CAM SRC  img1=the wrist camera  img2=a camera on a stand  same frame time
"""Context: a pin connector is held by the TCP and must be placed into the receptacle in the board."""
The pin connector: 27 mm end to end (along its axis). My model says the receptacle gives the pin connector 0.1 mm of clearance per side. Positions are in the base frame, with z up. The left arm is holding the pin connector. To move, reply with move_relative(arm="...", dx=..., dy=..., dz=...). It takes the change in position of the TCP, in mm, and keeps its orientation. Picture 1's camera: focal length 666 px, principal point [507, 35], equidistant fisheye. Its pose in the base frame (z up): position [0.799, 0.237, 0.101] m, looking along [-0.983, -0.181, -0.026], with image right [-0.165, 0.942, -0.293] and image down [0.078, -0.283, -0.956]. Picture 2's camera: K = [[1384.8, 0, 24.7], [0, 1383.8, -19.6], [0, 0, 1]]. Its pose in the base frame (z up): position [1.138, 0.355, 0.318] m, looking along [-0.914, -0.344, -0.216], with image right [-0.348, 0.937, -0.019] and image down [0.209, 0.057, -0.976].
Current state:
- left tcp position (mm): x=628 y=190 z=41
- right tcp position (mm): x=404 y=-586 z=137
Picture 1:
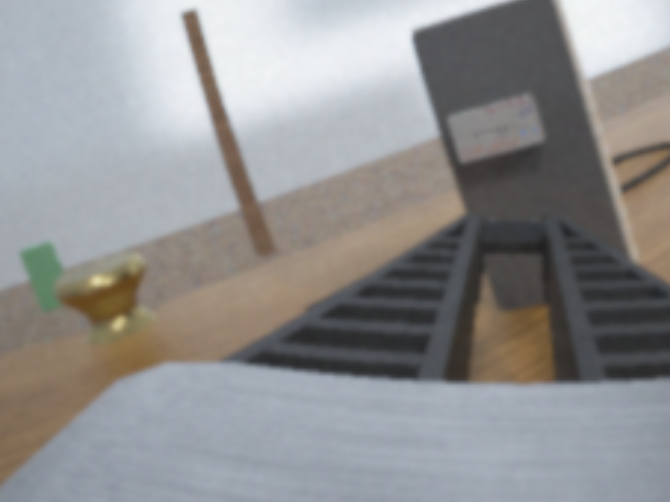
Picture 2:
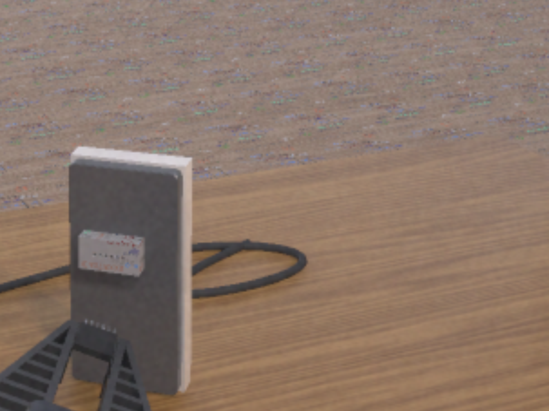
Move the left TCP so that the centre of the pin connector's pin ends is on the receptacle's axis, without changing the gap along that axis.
move_relative(arm="left", dx=0, dy=0, dz=26)

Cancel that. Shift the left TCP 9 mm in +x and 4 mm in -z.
move_relative(arm="left", dx=9, dy=0, dz=-4)
